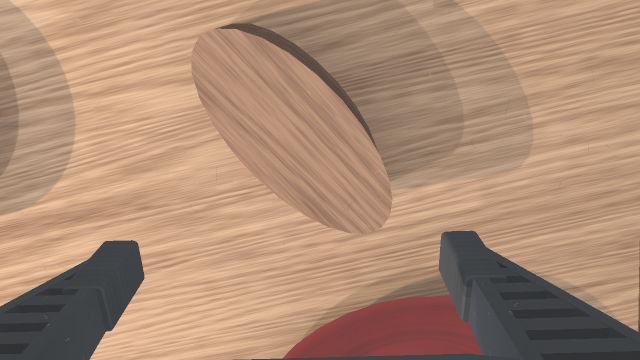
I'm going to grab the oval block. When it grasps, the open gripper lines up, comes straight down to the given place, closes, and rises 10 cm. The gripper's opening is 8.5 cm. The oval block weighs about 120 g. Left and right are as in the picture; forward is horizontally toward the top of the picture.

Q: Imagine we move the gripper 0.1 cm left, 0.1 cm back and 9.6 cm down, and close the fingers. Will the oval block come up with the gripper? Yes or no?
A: Yes
